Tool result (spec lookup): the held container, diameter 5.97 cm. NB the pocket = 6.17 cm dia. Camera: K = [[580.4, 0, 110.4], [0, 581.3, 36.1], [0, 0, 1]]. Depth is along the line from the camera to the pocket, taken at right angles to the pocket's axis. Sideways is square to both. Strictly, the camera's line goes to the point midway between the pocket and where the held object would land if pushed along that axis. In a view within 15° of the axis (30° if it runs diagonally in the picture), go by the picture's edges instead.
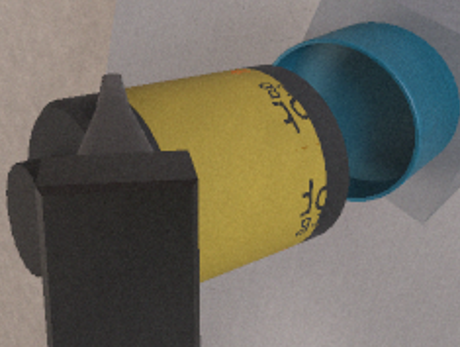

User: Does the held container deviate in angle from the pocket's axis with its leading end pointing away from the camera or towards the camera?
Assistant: Towards
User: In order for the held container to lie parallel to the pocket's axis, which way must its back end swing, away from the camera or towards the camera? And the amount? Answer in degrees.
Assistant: 7° towards
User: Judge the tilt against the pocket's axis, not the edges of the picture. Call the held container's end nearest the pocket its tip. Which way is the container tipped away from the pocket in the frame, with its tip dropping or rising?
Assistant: dropping
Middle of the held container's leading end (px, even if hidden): (279, 149)
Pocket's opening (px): (331, 120)
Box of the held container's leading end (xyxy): [225, 69, 347, 231]
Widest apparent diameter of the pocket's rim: 169 px
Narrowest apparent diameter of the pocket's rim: 136 px
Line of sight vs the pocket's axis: 33°
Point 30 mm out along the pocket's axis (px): (289, 144)
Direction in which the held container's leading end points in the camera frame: [0.86, -0.10, 0.50]
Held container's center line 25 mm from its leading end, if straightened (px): (235, 173)
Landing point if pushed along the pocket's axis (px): (332, 120)
